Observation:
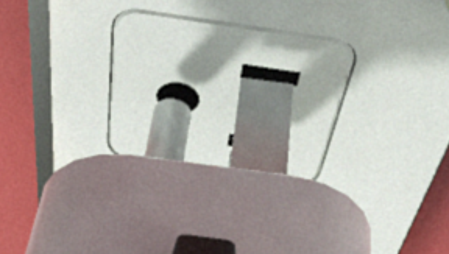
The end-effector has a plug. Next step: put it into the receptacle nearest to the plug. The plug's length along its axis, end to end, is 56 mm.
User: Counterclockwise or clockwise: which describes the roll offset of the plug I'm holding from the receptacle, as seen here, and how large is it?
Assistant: Counterclockwise, 2°.
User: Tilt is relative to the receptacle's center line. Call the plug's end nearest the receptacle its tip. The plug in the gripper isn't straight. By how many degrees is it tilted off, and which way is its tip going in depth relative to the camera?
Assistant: 2°, tip away from the camera
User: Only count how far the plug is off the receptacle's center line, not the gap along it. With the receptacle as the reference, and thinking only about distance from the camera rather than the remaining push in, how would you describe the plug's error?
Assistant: Closer to the camera than the target
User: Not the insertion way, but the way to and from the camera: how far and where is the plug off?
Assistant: 2 mm too close to the camera
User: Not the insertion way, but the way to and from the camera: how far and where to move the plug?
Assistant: 2 mm farther from the camera
